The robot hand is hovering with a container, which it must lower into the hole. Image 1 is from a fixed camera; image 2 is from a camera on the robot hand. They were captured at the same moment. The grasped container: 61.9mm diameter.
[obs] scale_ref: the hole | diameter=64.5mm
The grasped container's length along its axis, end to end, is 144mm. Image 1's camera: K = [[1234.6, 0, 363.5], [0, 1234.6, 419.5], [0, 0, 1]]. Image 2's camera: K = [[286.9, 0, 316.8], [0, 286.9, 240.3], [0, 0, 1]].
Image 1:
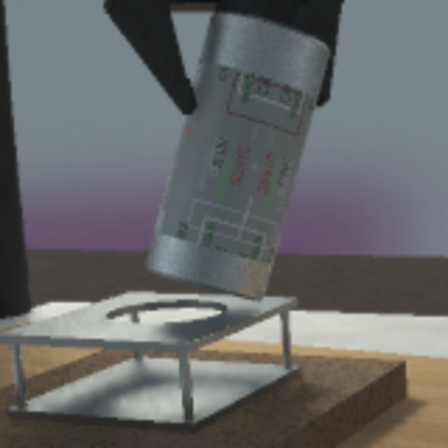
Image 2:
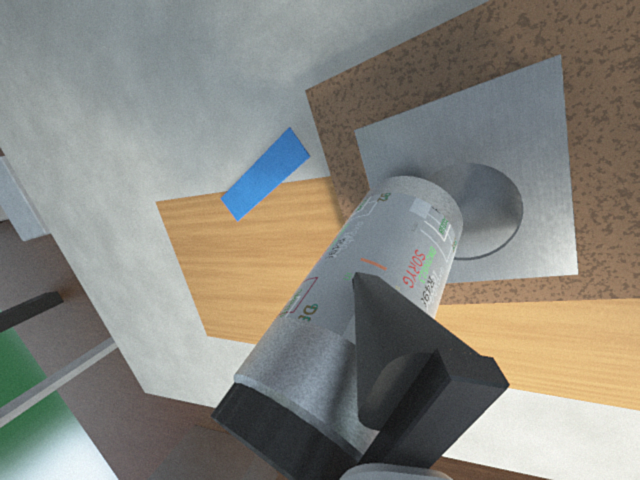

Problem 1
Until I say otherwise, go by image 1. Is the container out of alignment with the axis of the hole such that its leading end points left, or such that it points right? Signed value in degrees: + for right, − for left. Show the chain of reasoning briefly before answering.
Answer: Leading end at (203, 286)
50 mm back along its center line: (229, 191)
If it were straight, that would be at (196, 187)
The difference has a component of 32.9 px right
At about 1.99 px/mm, that's 32.9 / 1.99 = 16.5 mm
Its tail end leans asin(16.5 / 50) = 19° that way, so its leading end points left
Final answer: -19
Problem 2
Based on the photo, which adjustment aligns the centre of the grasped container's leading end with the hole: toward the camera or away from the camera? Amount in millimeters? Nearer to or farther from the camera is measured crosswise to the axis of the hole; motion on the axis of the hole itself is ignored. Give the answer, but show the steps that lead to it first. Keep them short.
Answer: Image 1: leading end at (203, 286), hole at (167, 311)
Image 2: leading end at (409, 218), hole at (461, 214)
Let g be the gap along the axis, d the offset away from image 1's camera, and s the offset to the right in image 1
s ≈ 20.0 mm
In image 1 it looks 11.2 mm out along the axis: 0.98 g + 0.18 d = 11.2
In image 2 it looks 0.6 mm out along the axis: 0.3 g + 0.73 d + 0.61 s = 0.6
Solving: g = 15.5 mm, d = -22.3 mm
Final answer: Away, 22.3 mm
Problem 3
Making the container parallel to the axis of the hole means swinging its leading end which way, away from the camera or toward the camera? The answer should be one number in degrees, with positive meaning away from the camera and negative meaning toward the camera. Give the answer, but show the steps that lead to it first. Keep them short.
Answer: If it were straight, the container would be seen about 81° from end-on
It's seen about 88° from end-on
Its tail end leans 88 - 81 = 7° away from the camera, so its leading end points toward the camera
Final answer: 7
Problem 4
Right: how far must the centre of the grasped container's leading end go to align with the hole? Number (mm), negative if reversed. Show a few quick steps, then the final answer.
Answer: Leading end at (203, 286), hole at (167, 311)
Gap along the axis ≈ 15.4 mm
Pushed straight in, it lands at (206, 316)
Its miss has a component of 38.7 px right
Scale that way ≈ 1.93 px/mm
Offset = 38.7 / 1.93 = 20.1 mm
Final answer: -20.1
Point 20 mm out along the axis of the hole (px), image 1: (163, 273)
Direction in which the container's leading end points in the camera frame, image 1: [-0.27, 0.96, 0.10]
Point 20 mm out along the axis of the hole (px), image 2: (461, 225)
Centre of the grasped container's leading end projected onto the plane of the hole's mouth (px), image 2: (412, 211)
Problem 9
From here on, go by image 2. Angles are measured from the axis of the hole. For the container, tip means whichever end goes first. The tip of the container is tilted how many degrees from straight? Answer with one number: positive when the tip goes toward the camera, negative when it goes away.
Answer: +20°
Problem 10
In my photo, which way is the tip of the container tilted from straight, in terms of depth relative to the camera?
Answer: Toward the camera
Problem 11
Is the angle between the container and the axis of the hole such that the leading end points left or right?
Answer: Right
